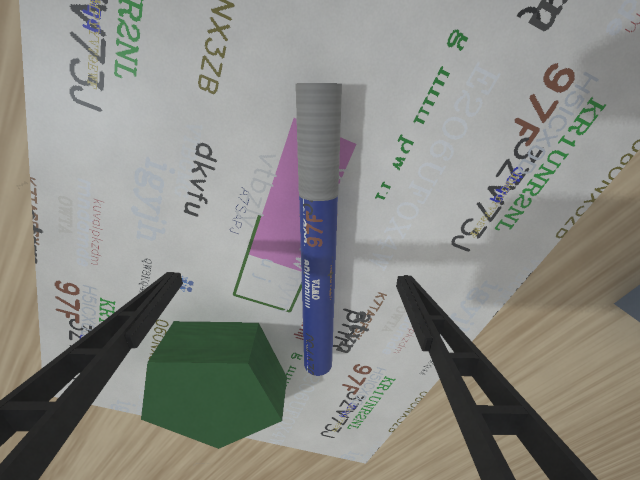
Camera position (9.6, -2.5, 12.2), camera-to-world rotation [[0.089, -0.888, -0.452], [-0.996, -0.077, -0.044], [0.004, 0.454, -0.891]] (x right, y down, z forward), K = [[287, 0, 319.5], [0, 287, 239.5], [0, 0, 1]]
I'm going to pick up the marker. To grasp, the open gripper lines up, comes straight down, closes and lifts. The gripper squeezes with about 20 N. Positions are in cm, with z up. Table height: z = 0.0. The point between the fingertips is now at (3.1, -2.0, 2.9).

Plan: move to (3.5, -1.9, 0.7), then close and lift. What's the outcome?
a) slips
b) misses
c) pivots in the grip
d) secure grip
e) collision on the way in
d
